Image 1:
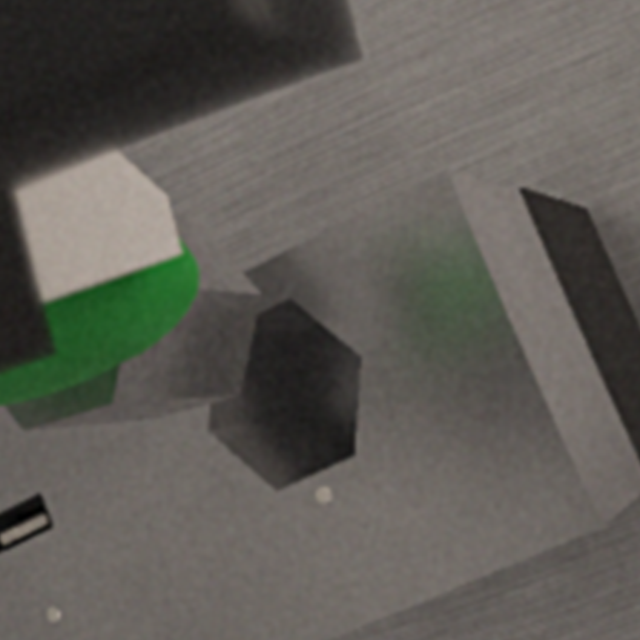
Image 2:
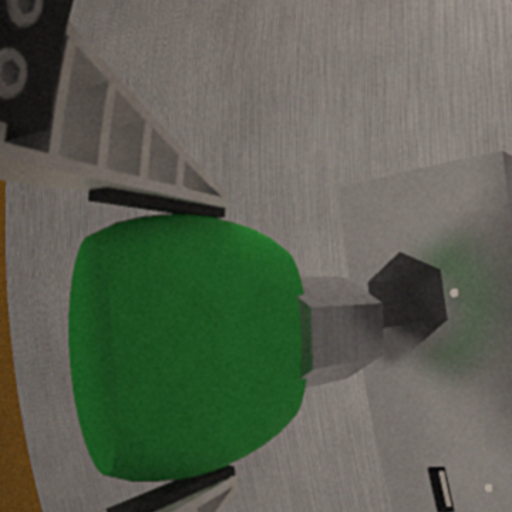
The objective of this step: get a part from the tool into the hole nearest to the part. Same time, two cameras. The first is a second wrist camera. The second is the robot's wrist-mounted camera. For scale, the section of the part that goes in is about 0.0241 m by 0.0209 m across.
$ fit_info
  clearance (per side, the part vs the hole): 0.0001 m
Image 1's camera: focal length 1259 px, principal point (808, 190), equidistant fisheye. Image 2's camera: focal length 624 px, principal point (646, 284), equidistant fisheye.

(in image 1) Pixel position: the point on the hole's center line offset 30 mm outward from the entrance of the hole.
(155, 413)

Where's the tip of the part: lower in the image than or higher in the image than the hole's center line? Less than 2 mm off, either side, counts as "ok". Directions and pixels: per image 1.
Higher

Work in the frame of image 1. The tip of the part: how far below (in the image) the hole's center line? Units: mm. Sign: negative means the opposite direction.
-9.9

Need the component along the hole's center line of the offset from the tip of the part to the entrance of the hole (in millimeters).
9.5

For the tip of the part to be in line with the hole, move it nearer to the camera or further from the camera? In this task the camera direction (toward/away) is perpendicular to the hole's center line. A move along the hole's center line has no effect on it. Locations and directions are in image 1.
Nearer

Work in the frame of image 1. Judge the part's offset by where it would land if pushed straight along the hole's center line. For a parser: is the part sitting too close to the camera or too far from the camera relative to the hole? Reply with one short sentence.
It is too far from the camera.

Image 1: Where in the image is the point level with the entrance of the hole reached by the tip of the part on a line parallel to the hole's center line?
(220, 320)

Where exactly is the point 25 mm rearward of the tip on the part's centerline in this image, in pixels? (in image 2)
(283, 335)

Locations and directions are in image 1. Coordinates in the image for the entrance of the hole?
(282, 395)

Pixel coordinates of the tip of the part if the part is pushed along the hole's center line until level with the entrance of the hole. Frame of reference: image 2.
(368, 324)

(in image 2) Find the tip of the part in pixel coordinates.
(349, 327)

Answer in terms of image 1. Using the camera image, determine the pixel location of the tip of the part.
(182, 321)

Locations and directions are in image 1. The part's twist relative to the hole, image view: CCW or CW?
CW

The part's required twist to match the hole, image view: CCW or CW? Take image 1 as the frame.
CCW

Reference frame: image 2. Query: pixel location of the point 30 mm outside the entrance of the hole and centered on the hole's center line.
(340, 307)

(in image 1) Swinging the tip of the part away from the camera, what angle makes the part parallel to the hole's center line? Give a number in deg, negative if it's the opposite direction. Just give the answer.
-1.0

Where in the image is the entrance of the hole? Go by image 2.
(406, 300)

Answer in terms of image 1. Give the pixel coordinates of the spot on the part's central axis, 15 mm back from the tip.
(115, 318)

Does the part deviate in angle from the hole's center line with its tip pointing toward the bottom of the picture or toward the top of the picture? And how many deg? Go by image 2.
1.5° down

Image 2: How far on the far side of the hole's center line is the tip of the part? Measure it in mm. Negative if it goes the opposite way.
11.9

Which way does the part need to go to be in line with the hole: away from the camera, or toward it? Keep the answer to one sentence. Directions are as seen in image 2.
It needs to go toward the camera.
